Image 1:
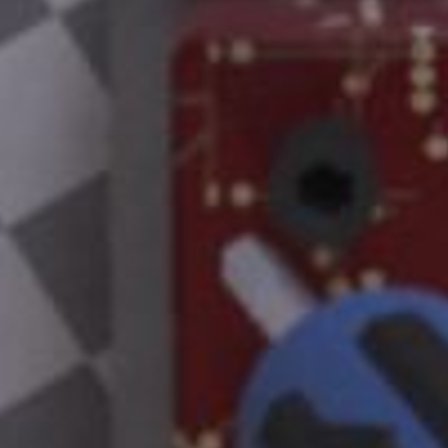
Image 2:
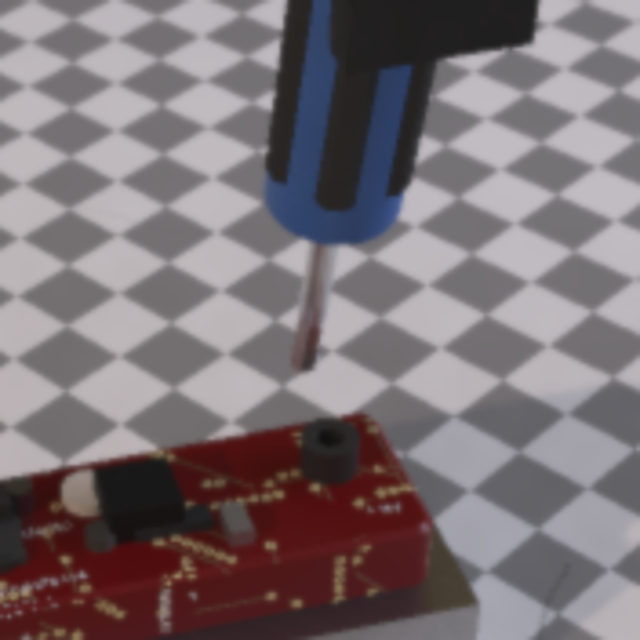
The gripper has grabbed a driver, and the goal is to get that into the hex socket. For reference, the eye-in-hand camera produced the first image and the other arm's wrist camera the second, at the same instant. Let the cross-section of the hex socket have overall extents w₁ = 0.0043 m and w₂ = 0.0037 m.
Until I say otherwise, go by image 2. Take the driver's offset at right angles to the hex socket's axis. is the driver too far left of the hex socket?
yes

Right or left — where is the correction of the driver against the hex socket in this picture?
Right

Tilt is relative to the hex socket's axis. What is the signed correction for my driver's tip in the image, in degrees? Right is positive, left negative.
5°

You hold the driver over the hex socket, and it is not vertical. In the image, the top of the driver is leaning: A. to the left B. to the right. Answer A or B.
B

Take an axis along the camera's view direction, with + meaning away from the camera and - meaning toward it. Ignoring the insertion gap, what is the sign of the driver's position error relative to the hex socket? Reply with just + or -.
+

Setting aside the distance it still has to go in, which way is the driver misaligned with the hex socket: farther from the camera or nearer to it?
Farther

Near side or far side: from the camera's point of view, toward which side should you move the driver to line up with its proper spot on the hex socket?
Near side

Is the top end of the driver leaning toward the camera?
Yes

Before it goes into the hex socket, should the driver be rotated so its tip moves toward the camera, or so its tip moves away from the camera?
It should be rotated so its tip moves toward the camera.
